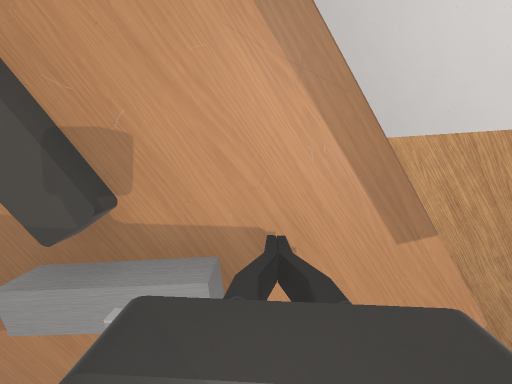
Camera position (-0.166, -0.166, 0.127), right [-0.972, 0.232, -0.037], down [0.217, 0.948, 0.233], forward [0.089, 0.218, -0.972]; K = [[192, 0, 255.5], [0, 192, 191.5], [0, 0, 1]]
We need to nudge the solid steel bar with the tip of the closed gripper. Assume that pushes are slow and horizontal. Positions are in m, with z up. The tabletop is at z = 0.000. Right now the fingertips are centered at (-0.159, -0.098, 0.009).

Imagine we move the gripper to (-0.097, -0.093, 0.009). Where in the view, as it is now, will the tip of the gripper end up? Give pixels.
(190, 272)

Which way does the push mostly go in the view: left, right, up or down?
left

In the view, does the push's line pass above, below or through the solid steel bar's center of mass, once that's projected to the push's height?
Through it

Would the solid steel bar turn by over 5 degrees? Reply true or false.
false
